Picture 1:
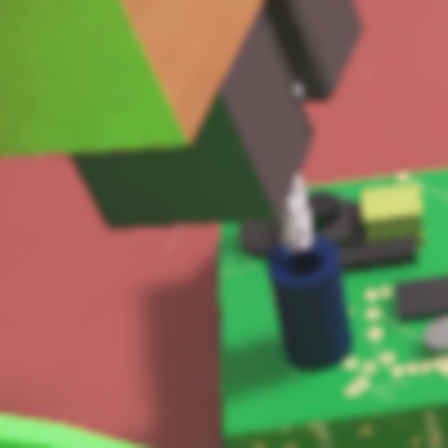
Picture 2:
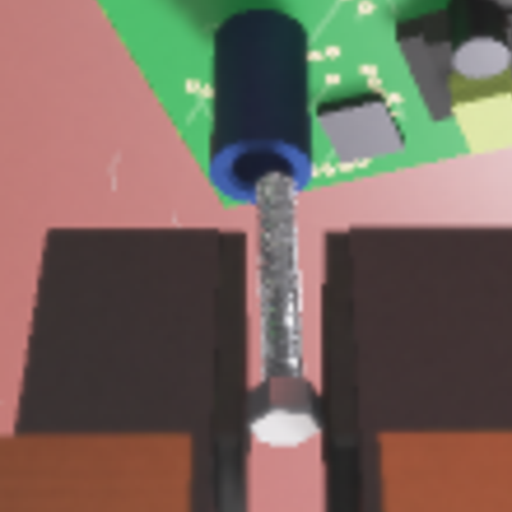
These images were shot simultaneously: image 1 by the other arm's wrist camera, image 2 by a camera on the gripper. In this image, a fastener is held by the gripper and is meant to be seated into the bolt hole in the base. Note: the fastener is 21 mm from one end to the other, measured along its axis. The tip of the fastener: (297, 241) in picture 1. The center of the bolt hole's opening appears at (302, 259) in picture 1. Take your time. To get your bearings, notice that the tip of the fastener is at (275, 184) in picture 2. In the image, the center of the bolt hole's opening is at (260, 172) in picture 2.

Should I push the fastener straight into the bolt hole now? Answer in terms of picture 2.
Not yet. Move the fastener 1.1 mm left and 0.7 mm away from the camera. Then push it straight in.
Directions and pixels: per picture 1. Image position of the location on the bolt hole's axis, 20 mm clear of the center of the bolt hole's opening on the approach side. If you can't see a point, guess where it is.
(274, 118)
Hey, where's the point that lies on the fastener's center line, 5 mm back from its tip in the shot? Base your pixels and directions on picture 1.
(291, 206)
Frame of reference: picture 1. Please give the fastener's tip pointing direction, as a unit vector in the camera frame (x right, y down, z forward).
[-0.03, 0.76, 0.65]
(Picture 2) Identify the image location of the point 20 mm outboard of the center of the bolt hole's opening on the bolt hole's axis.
(259, 401)
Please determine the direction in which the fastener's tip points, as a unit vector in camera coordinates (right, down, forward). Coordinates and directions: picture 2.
[-0.03, -0.73, 0.69]
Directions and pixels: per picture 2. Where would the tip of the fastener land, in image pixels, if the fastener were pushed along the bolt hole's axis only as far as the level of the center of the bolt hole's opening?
(275, 167)
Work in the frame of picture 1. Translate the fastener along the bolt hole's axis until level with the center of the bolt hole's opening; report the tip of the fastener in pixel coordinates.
(299, 252)
